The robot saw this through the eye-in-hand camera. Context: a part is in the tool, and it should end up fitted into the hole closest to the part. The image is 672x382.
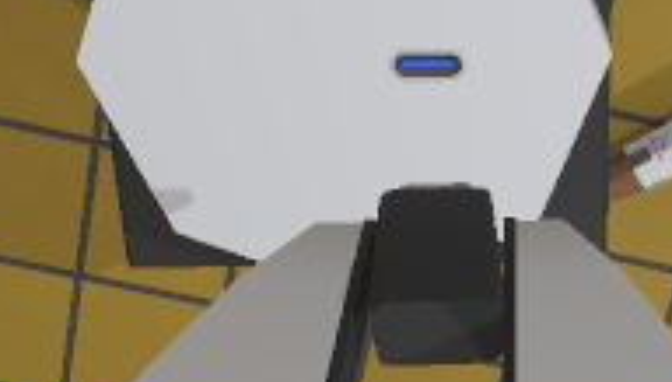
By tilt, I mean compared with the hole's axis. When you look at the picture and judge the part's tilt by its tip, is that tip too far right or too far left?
The tip is too far left.

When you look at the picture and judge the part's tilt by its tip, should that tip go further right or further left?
The tip should go further right.

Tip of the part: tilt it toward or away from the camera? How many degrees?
Toward, 6°

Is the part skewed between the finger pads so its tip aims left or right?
Left
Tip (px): (435, 194)
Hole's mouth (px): (427, 65)
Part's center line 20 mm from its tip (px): (437, 261)
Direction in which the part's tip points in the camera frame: [-0.08, -0.32, 0.95]
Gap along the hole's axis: 41 mm
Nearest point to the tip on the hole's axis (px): (405, 190)
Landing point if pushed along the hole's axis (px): (452, 69)
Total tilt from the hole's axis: 7 deg
